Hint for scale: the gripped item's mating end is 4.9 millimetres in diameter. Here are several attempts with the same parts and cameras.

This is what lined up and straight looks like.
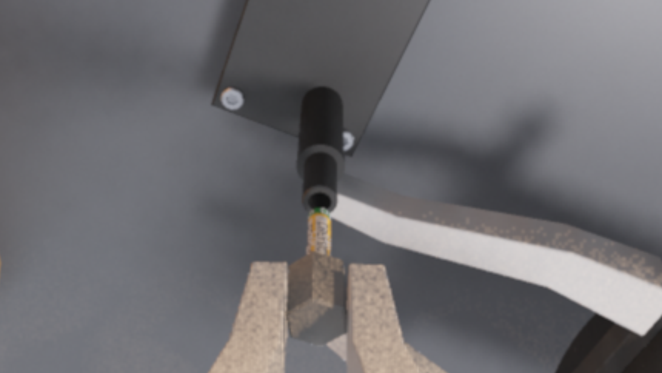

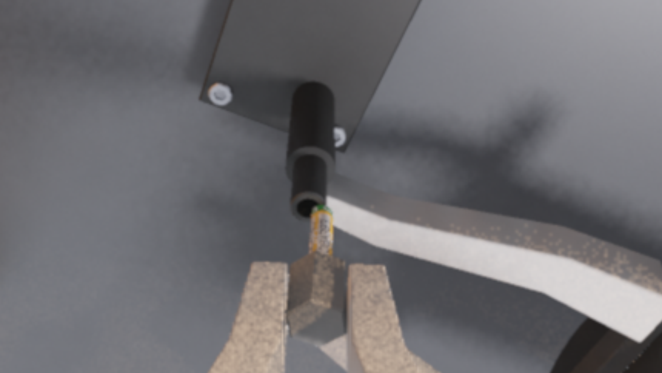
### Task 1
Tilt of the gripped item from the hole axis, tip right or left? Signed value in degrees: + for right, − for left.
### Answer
1
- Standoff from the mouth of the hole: 0.2 mm

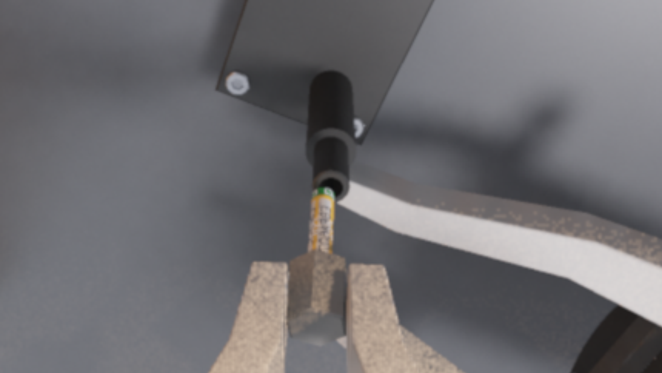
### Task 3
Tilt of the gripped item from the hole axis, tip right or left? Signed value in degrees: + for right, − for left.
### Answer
1
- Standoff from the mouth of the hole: 1.0 mm

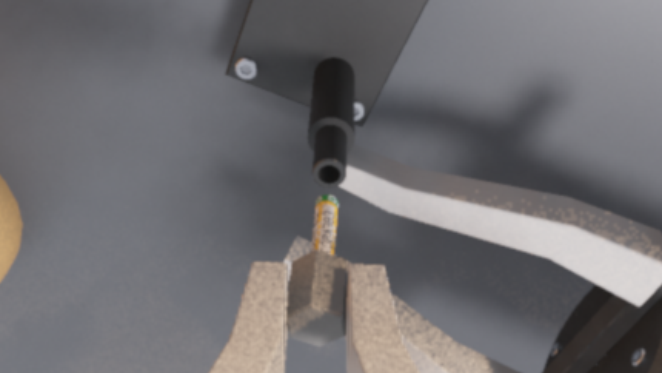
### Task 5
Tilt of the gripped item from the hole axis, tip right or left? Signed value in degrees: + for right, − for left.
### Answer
2
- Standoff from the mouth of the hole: 14.8 mm

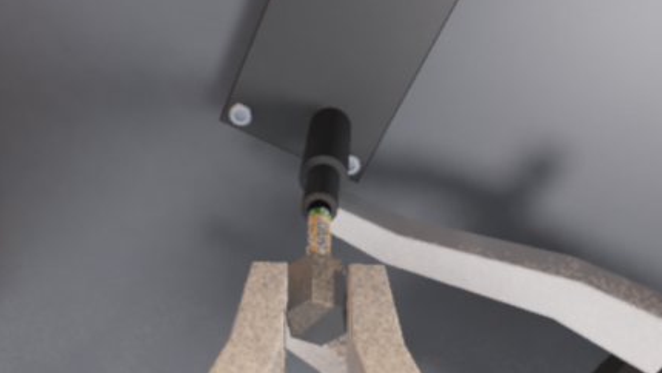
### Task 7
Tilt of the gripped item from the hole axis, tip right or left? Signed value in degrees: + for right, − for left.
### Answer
-3
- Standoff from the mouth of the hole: 0.4 mm

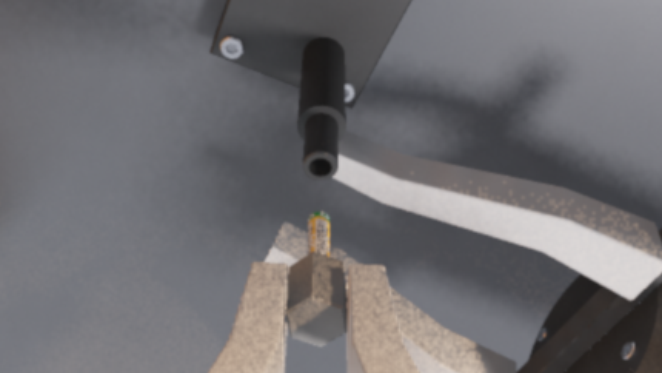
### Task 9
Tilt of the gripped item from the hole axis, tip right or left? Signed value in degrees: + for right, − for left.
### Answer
0
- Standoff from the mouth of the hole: 11.3 mm

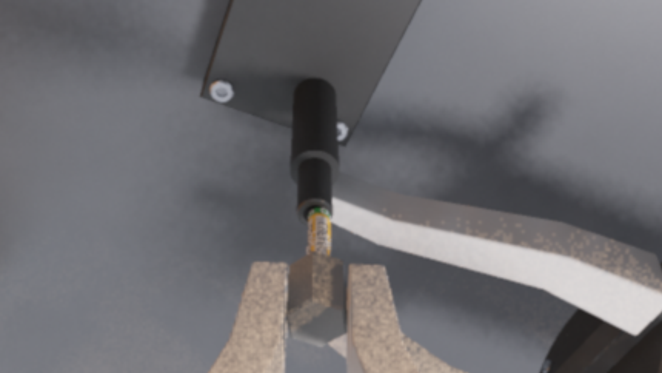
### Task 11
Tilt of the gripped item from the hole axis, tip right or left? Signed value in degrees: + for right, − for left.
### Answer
1
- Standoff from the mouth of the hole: 1.4 mm

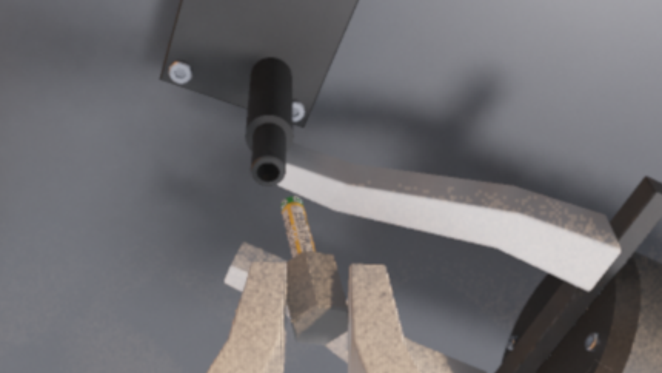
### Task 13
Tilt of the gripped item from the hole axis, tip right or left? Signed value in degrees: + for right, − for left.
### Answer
-9
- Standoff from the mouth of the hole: 11.5 mm
